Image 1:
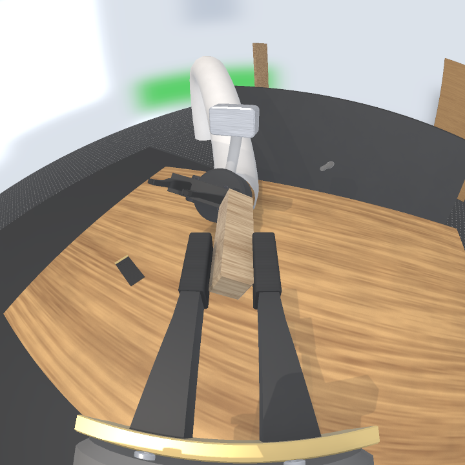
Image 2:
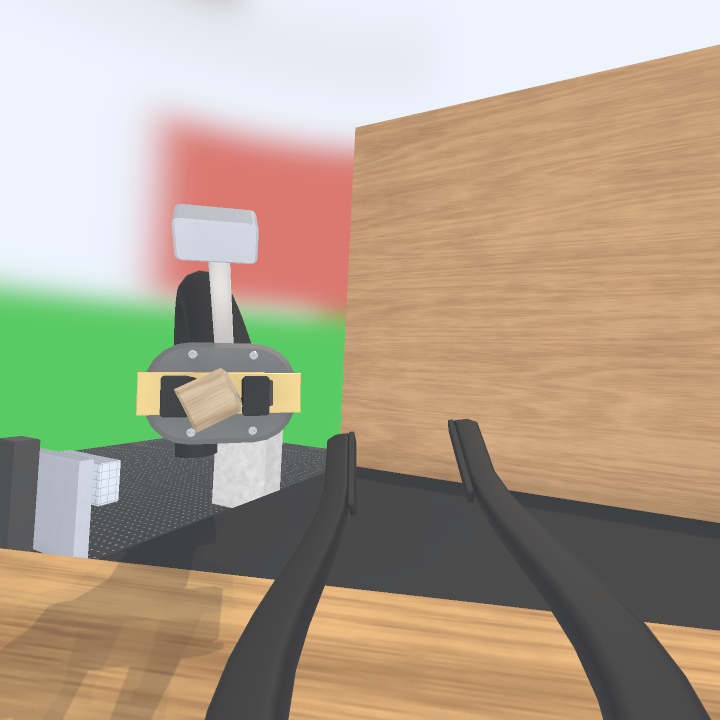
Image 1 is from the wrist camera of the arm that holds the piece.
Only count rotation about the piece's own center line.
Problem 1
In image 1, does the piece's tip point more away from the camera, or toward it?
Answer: away
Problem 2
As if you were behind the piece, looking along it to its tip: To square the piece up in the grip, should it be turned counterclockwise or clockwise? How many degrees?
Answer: counterclockwise, 26°
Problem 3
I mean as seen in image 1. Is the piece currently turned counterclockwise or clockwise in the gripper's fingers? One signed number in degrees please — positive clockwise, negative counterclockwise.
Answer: 26
